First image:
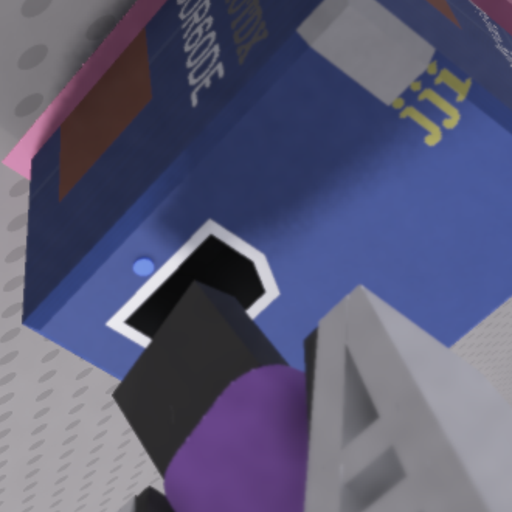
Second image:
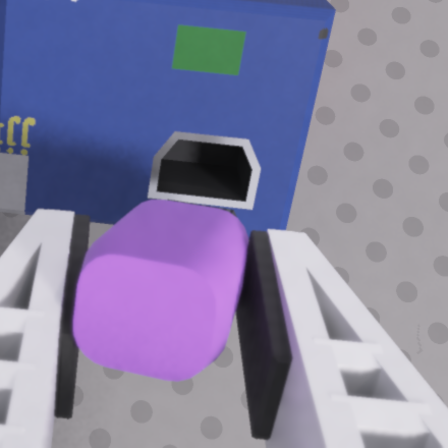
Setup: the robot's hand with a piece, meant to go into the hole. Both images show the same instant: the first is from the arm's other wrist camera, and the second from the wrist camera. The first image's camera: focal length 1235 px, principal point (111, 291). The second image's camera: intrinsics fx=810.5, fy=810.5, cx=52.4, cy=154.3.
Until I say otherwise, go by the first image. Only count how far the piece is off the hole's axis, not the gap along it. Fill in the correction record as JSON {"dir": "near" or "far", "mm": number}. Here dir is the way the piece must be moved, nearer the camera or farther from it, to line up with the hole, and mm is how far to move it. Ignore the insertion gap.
{"dir": "far", "mm": 4.2}

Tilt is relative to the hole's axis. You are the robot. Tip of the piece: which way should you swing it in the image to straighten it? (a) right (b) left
a

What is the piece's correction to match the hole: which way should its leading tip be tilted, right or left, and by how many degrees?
Right, 21 degrees

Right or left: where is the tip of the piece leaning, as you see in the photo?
left

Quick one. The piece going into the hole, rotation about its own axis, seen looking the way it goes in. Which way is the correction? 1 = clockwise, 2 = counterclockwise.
1

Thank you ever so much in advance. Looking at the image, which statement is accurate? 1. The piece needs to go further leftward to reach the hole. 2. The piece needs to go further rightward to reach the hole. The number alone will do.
2

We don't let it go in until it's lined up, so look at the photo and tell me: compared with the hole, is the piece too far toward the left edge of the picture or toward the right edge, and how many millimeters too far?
Toward the left edge, 2.0 mm
